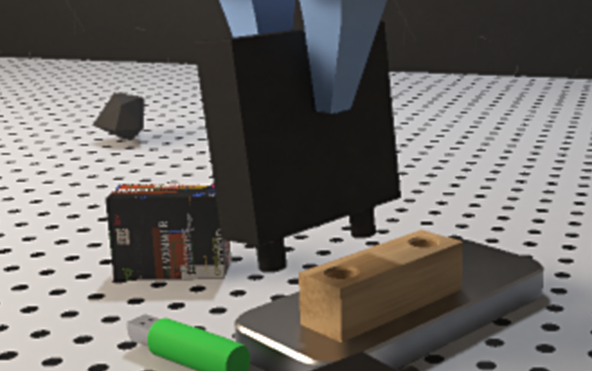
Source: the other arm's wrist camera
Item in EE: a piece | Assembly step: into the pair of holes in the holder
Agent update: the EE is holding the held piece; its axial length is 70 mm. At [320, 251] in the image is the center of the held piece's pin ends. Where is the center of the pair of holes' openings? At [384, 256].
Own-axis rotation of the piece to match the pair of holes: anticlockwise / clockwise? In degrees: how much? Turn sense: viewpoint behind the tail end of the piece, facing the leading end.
clockwise, 1°
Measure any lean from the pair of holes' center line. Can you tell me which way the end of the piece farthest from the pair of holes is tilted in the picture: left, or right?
Left
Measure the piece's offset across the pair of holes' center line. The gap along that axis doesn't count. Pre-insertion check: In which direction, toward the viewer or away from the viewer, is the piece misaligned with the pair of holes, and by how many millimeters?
Toward the viewer, 12.7 mm
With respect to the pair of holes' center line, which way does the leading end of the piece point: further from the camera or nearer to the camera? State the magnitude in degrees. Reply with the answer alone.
nearer, 4°
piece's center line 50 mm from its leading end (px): [302, 95]
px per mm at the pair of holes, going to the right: 3.0
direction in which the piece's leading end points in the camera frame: [0.10, 0.97, 0.23]
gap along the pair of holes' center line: 6.8 mm
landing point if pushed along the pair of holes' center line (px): [321, 271]
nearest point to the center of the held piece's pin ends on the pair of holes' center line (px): [384, 237]
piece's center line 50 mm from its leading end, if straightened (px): [316, 96]
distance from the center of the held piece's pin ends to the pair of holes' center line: 24.5 mm
